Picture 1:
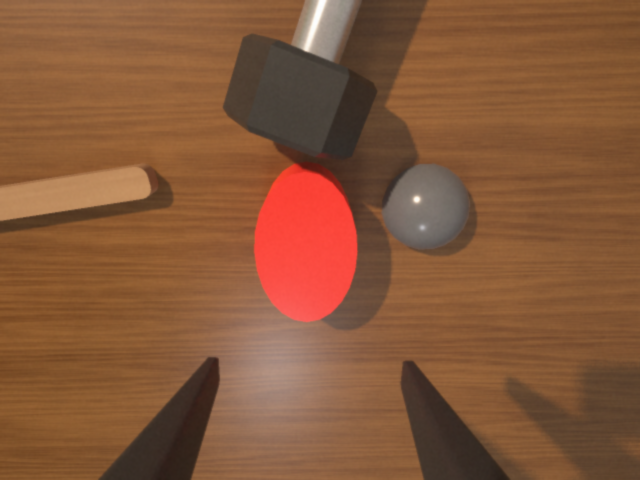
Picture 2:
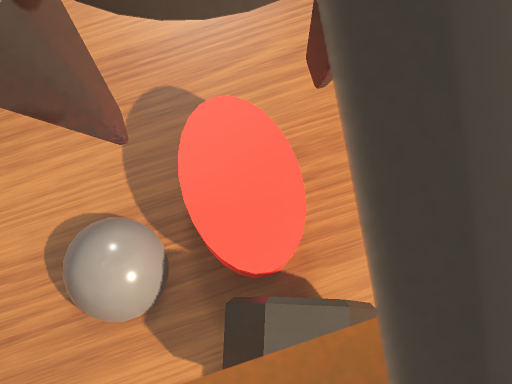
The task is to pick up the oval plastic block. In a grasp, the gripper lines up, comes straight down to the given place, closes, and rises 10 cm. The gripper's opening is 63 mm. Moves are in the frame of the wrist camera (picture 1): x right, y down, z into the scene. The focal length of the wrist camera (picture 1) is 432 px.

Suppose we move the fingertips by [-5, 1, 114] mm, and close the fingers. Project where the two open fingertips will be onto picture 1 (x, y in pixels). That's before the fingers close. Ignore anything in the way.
[254, 315] and [358, 317]

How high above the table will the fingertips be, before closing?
16 mm

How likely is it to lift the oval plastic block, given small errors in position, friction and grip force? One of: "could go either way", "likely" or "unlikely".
unlikely

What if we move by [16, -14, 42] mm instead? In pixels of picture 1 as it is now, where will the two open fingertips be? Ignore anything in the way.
[276, 308] and [419, 311]

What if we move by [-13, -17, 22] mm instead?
[199, 310] and [358, 313]

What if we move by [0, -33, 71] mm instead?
[251, 262] and [375, 265]

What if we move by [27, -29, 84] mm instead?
[305, 268] and [421, 270]

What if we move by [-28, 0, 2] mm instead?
[141, 367] and [320, 370]

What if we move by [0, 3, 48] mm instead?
[243, 344] and [381, 346]

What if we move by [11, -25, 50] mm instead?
[268, 282] and [405, 285]

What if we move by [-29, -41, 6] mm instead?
[143, 249] and [319, 252]
